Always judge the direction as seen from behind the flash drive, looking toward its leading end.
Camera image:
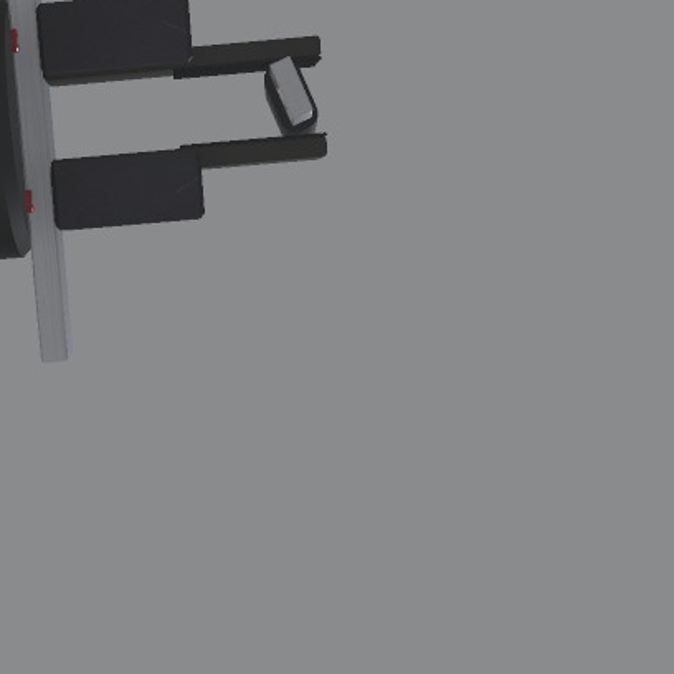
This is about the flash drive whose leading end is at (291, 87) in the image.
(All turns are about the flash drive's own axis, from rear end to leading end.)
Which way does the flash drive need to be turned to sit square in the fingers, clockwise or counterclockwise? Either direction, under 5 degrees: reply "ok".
Counterclockwise
